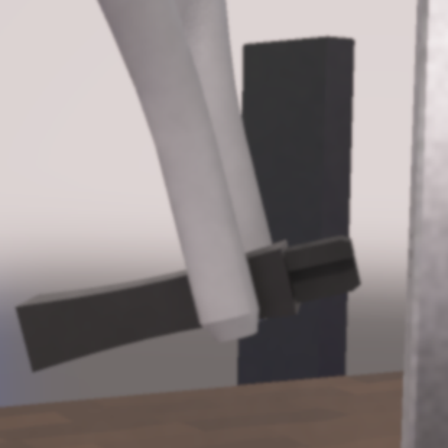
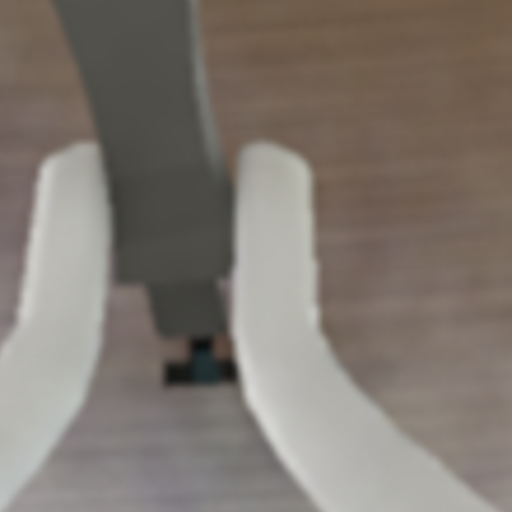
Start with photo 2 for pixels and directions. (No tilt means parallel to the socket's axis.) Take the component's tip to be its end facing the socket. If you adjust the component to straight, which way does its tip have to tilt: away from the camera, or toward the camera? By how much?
Away from the camera, 14 degrees

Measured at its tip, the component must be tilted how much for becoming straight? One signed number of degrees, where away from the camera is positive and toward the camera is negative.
+14°
